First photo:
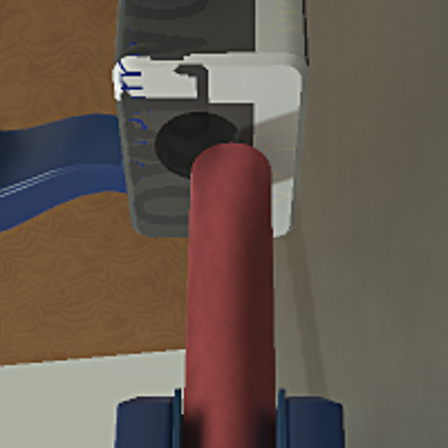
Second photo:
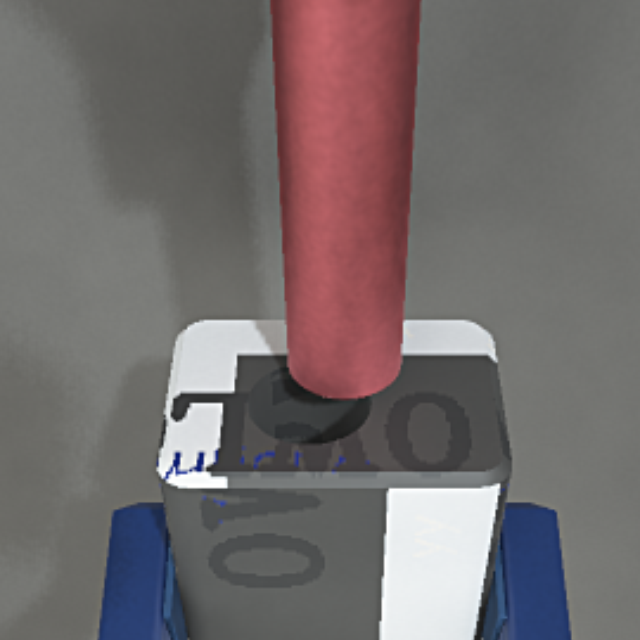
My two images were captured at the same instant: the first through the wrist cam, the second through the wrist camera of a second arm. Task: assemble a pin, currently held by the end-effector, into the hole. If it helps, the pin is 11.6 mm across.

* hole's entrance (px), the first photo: [199, 147]
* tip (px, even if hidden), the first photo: [231, 166]
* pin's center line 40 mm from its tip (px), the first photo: [229, 402]
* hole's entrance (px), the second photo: [309, 402]
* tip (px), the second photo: [344, 372]
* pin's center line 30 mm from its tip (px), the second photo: [345, 77]
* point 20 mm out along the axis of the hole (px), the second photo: [305, 221]
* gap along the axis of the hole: 0.2 mm
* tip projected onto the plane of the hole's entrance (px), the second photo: [344, 373]
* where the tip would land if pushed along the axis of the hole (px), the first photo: [231, 165]

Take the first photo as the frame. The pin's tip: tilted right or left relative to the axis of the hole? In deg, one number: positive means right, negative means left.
0

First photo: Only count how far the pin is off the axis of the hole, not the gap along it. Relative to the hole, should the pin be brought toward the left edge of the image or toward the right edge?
It should be brought toward the left edge.

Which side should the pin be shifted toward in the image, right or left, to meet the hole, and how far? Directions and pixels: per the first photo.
Left, 4.6 mm

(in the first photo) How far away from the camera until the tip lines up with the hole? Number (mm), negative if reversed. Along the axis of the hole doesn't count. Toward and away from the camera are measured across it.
-3.5

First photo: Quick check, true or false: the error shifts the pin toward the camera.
False

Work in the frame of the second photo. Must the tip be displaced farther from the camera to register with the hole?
no
